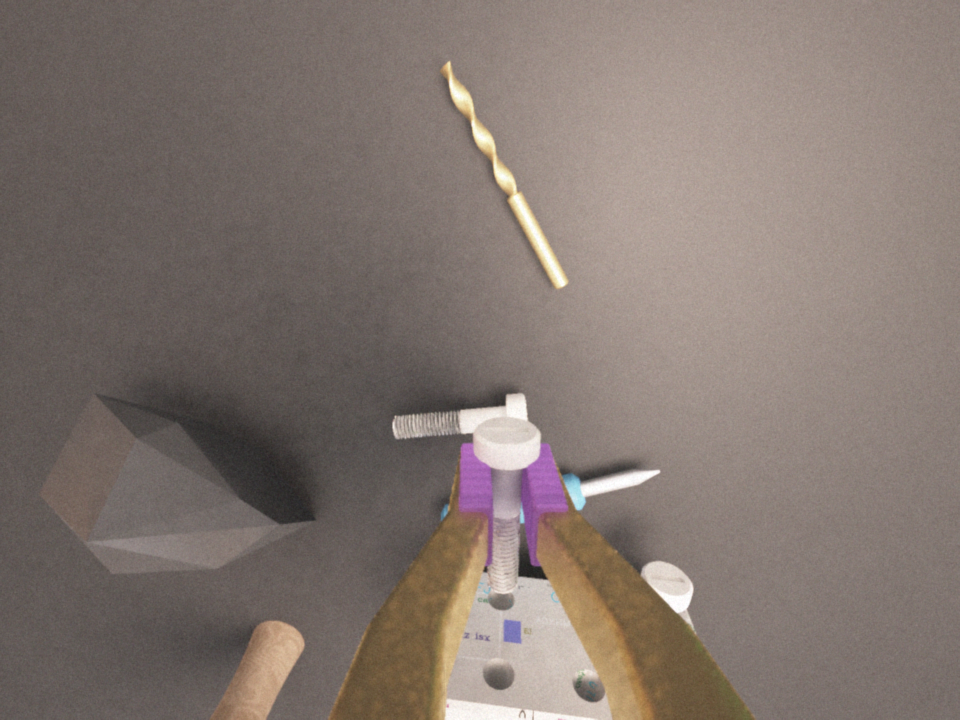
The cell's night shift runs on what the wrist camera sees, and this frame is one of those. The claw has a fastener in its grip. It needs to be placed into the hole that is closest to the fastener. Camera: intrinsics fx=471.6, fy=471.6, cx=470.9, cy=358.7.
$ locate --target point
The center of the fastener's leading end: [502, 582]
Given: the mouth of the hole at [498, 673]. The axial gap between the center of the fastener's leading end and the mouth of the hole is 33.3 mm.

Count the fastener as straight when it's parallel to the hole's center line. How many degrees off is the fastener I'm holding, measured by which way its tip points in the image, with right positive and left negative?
4°
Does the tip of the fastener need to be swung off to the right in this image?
No.
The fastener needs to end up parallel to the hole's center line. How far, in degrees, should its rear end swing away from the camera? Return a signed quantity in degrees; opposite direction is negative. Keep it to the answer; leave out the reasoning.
-2
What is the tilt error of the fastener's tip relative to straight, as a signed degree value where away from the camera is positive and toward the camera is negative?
-2°
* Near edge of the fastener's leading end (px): [500, 593]
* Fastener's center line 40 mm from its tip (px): [506, 445]
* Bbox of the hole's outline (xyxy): [482, 658, 514, 690]
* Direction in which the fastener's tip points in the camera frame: [0.00, 0.94, 0.33]
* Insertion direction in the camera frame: [-0.07, 0.93, 0.37]
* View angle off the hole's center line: 35°
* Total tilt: 5°
